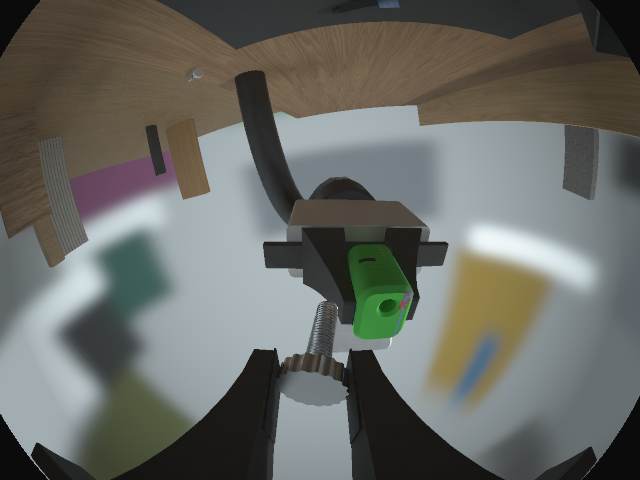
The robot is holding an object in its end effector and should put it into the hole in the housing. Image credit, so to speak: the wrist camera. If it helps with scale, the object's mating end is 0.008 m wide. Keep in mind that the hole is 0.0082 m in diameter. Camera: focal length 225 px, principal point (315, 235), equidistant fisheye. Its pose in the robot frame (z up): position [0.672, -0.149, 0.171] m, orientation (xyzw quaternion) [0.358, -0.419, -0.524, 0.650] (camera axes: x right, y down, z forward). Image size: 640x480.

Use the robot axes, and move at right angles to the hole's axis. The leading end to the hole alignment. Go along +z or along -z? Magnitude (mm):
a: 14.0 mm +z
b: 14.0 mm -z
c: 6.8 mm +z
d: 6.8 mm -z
a
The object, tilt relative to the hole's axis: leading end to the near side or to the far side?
far side
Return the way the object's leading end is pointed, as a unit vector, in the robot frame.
[-0.97, -0.25, 0.06]
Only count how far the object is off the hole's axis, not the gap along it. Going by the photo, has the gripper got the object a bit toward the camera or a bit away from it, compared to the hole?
A bit toward the camera, 16.8 mm.
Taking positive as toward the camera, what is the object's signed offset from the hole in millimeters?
+16.8 mm
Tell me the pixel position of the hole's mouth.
(388, 308)
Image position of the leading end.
(327, 308)
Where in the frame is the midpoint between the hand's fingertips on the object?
(313, 364)
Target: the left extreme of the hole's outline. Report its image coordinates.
(379, 310)
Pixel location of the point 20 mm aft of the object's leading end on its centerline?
(320, 349)
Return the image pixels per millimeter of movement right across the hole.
2.2
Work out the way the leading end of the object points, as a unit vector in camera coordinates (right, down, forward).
[0.16, -0.36, 0.92]
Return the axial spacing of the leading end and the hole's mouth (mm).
8.7
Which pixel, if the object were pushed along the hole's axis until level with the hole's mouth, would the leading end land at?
(326, 293)
